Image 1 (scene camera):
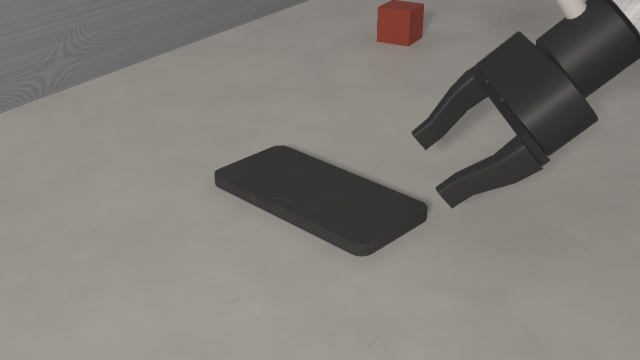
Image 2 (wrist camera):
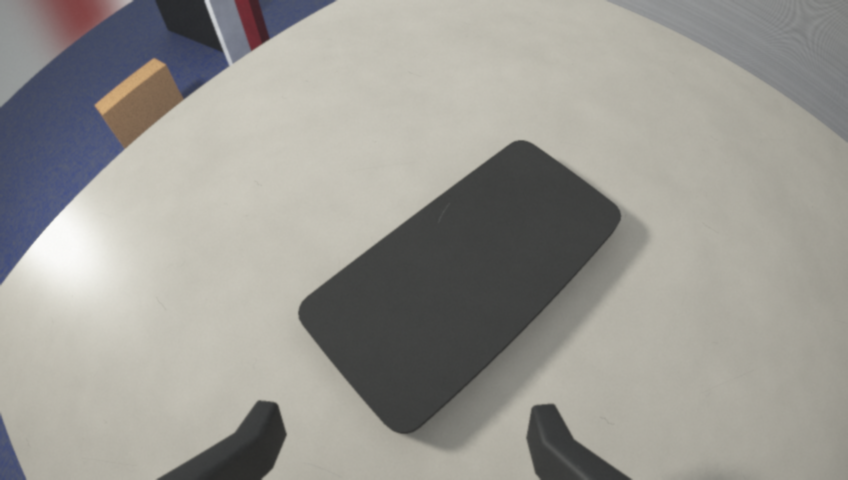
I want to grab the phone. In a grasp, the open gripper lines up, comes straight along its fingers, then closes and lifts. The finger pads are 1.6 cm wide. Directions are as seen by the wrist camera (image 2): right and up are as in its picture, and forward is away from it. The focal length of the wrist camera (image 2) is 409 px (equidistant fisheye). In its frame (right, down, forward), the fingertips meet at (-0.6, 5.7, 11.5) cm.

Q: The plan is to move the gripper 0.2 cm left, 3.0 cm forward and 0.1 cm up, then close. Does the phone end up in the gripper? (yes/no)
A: no

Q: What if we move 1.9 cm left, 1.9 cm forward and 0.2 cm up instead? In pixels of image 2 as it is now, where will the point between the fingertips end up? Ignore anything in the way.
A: (351, 398)
